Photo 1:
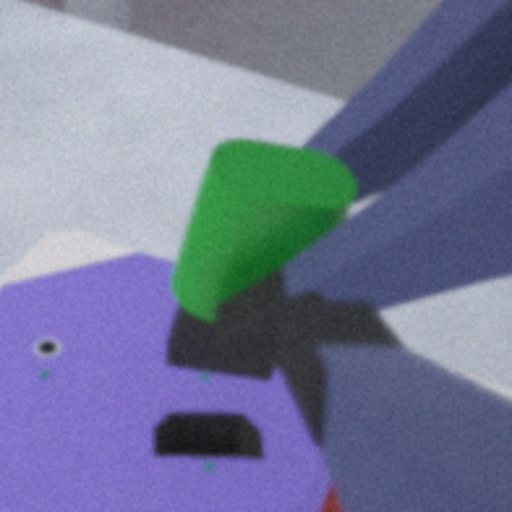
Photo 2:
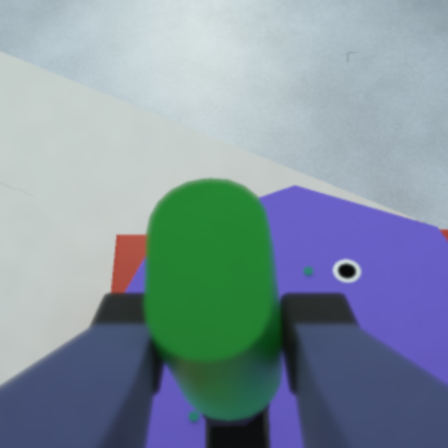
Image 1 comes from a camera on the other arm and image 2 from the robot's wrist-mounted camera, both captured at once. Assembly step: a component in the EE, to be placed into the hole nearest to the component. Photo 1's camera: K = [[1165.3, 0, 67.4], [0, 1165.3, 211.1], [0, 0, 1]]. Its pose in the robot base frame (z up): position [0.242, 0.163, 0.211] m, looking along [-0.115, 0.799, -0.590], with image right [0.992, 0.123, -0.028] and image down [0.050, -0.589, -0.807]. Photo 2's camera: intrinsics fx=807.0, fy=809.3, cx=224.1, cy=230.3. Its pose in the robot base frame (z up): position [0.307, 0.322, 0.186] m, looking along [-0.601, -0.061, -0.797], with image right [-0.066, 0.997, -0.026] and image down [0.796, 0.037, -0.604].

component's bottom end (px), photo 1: (216, 354)
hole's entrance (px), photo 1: (207, 434)
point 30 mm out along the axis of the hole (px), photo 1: (215, 314)
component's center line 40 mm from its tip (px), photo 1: (279, 183)
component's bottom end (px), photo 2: (238, 368)
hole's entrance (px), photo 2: (237, 416)
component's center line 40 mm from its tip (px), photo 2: (209, 272)
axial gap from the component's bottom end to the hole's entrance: 0.0203 m
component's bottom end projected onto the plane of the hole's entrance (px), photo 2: (239, 420)
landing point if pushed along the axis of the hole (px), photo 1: (211, 432)

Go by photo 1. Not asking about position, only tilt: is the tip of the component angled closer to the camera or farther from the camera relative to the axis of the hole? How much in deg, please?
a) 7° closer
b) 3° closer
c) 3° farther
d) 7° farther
c

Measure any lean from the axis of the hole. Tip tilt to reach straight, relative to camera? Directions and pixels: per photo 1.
3° toward the camera.

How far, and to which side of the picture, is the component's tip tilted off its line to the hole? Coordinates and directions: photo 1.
11° to the left

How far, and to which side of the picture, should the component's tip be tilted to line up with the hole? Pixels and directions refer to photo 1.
11° to the right

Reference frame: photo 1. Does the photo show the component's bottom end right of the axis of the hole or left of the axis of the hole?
right

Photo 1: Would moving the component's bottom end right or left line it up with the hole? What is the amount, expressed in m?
left, 0.0007 m

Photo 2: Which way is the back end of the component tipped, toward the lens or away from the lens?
Toward the lens

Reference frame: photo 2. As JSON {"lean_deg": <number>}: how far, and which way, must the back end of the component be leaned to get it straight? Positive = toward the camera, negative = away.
{"lean_deg": -11}
